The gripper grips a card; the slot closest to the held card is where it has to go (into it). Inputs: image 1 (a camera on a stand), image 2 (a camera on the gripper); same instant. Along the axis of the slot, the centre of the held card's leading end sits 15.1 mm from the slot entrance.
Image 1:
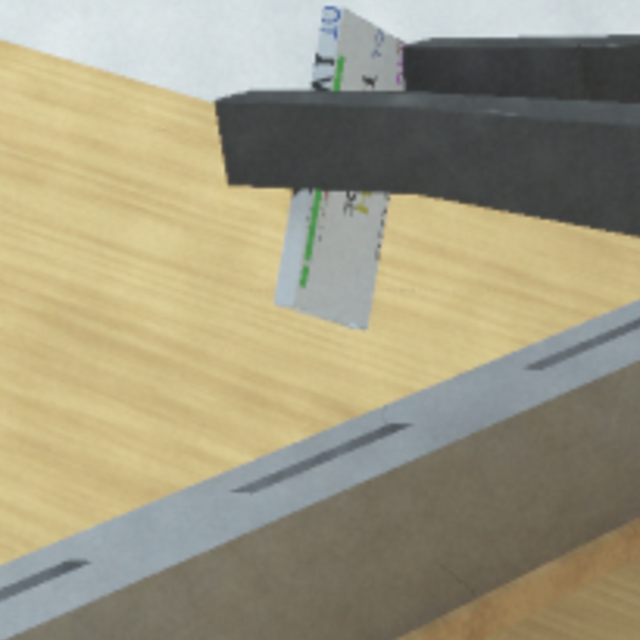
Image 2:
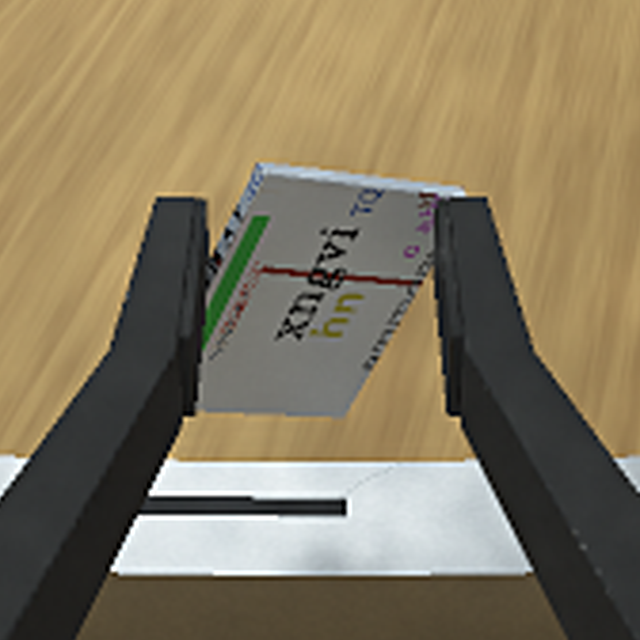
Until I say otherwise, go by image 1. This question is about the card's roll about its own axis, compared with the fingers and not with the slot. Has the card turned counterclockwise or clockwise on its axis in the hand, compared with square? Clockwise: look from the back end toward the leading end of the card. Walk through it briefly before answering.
Across its leading end, its midline runs from [312, 317] to [331, 319]
Square in the fingers, that would run from [314, 317] to [329, 319]
So it's rolled about 22° counterclockwise
Final answer: Counterclockwise

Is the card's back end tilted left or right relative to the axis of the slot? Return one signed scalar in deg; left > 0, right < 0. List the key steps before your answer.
Leading end at [321, 318]
30 mm back along its center line: [368, 44]
If it were straight, that would be at [276, 42]
The difference has a component of 91.3 px right
At about 9.76 px/mm, that's 91.3 / 9.76 = 9.4 mm
Its back end leans asin(9.4 / 30) = 18° that way, so its leading end points left
Final answer: -18

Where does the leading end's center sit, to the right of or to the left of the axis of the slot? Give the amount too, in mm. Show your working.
Leading end at [321, 318], slot at [324, 457]
Gap along the axis ≈ 15.1 mm
Pushed straight in, it lands at [343, 453]
Its miss has a component of 20.1 px right
Scale that way ≈ 9.69 px/mm
Offset = 20.1 / 9.69 = 2.1 mm
Final answer: Right, 2.1 mm

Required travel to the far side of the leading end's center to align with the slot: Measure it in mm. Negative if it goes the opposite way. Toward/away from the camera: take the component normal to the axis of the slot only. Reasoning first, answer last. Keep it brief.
Image 1: leading end at [321, 318], slot at [324, 457]
Image 2: leading end at [245, 408], slot at [235, 506]
Let g be the gap along the axis, d the offset away from image 1's camera, and s the offset to the right in image 1
s ≈ 2.1 mm
In image 1 it looks 14.7 mm out along the axis: 0.97 g + 0.24 d = 14.7
In image 2 it looks 1.5 mm across the axis (right is positive): 0.76 d + 0.65 s = 1.5
Solving: g = 15.1 mm, d = 0.2 mm
Final answer: -0.2

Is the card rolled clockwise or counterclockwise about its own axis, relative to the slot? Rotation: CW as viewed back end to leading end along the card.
Counterclockwise

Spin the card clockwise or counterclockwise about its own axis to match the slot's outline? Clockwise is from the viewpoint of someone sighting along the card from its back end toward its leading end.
Clockwise

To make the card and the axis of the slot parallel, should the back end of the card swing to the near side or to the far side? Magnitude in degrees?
Near side, 15 deg

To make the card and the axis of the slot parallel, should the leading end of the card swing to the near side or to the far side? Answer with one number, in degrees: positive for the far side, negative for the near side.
15
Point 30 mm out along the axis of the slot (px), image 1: [279, 185]
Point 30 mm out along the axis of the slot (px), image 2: [227, 286]
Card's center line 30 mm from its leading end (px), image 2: [359, 196]
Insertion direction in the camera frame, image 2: [0.00, 0.92, 0.39]
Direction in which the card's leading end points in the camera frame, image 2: [-0.40, 0.83, 0.40]
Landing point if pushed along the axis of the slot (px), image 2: [248, 513]
